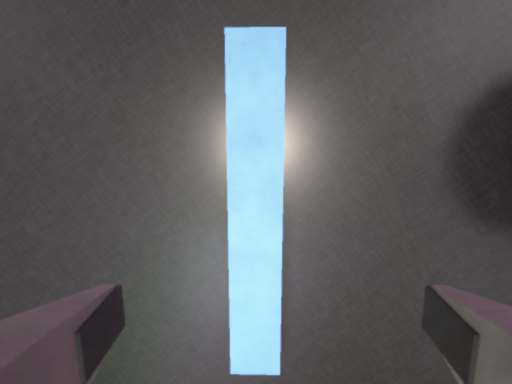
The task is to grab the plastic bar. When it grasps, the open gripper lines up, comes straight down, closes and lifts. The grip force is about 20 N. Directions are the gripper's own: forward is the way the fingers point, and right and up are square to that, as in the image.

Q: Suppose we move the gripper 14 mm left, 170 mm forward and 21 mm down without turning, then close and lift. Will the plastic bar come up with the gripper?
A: Yes.

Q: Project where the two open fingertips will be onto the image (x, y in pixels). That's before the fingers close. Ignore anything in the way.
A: (194, 216) and (305, 216)

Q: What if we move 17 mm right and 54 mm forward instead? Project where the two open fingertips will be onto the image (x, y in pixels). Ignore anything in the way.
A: (207, 242) and (404, 242)

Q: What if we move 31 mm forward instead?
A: (156, 263) and (386, 263)

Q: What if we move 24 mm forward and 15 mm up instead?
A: (147, 232) and (395, 232)

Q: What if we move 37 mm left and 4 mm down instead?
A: (6, 316) and (298, 317)
